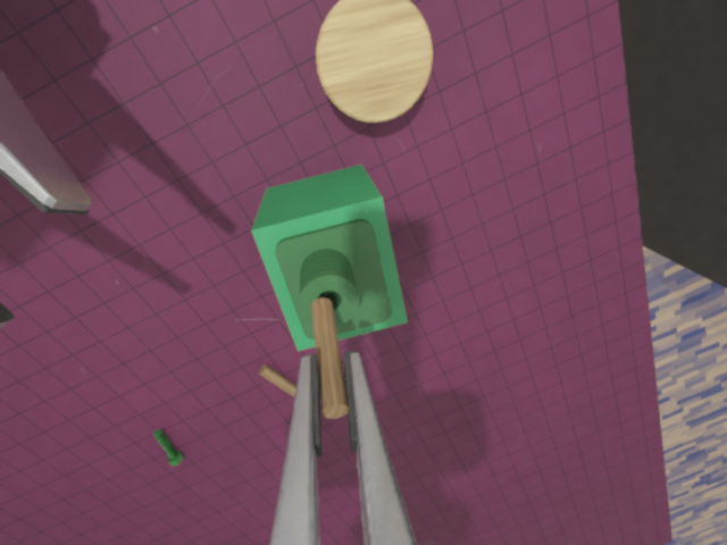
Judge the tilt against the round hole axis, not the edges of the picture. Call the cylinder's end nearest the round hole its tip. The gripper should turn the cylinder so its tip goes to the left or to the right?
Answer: So the tip goes to the right.
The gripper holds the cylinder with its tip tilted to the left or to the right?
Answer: The tip is tilted to the left.
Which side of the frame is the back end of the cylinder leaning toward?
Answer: Right
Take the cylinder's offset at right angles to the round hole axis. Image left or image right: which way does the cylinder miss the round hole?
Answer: Image left
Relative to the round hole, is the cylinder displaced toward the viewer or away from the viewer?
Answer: Toward the viewer
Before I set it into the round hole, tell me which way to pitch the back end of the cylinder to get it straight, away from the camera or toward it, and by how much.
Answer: Toward the camera by 14.8°
